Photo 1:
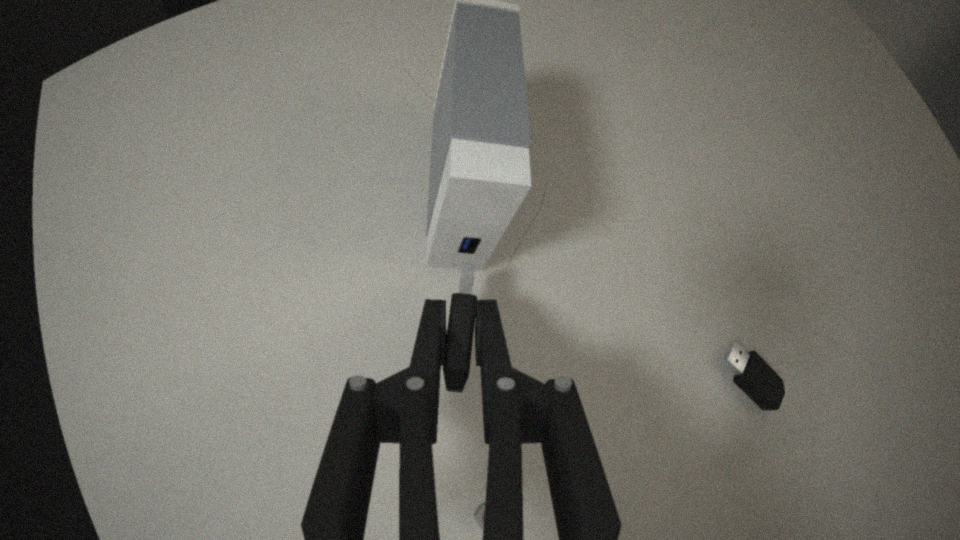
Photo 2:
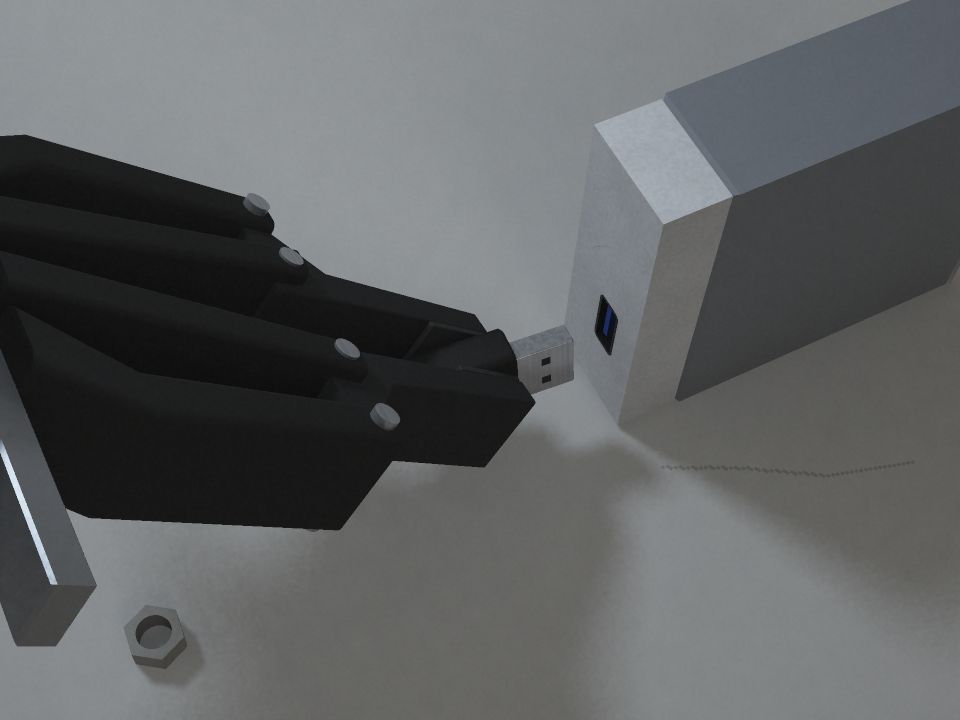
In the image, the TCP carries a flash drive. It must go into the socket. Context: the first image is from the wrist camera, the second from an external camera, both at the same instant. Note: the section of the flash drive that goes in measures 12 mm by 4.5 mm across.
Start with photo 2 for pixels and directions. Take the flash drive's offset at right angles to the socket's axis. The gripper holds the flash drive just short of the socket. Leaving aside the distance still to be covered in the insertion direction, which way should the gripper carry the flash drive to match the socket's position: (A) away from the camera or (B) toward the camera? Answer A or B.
B
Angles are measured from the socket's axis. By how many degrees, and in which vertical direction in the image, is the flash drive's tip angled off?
4° down
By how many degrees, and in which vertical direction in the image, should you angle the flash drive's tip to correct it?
4° up
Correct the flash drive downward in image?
No
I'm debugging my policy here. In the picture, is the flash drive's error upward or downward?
Downward
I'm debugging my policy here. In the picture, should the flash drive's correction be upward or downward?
Upward
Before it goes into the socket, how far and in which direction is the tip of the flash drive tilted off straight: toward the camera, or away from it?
4° toward the camera
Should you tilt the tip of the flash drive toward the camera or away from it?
away
